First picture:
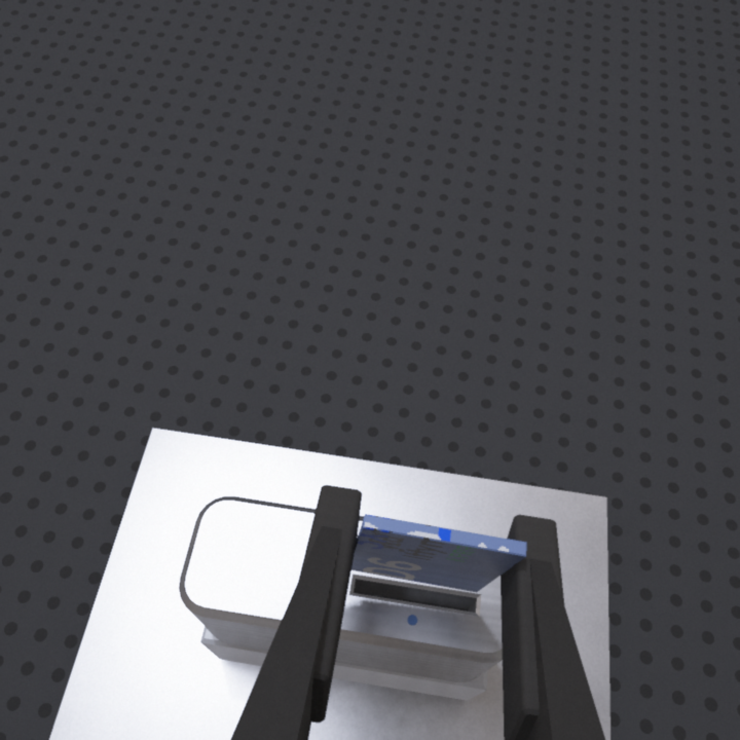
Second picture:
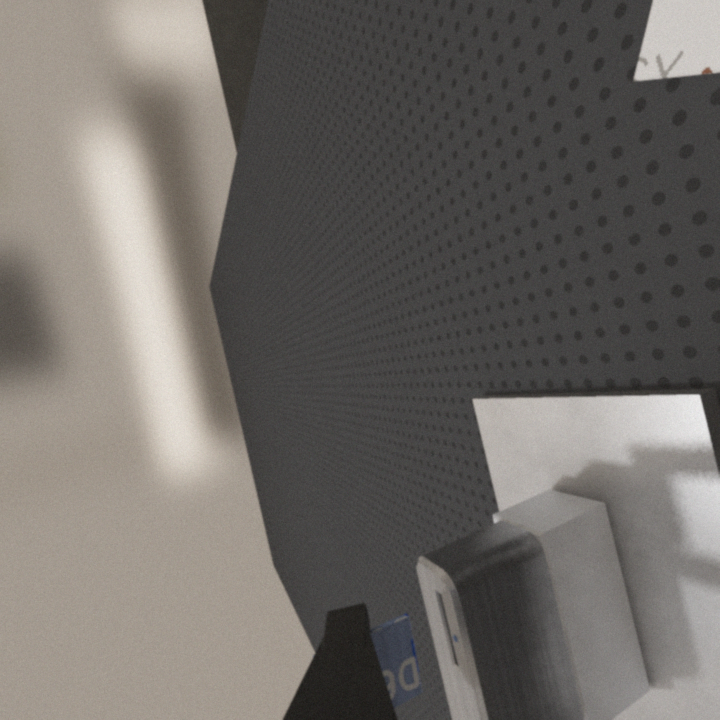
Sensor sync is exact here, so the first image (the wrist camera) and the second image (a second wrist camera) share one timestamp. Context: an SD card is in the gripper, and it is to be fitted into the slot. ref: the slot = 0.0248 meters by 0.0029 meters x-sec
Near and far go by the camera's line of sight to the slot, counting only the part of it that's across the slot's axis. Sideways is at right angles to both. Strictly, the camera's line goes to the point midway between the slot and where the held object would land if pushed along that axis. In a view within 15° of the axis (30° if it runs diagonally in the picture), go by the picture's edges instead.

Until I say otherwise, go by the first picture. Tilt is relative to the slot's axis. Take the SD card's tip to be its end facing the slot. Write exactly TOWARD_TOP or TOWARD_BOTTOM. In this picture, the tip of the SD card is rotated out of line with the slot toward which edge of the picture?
TOWARD_TOP

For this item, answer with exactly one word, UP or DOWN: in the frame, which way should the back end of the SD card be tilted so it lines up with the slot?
UP

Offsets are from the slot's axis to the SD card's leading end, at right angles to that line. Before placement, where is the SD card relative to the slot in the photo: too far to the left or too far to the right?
It's too far to the left.

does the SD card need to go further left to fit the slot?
no

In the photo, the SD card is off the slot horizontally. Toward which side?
The left side

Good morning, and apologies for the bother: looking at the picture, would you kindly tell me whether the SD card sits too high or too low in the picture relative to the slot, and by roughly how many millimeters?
Too high, by 0.8 mm

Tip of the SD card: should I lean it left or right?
Right.
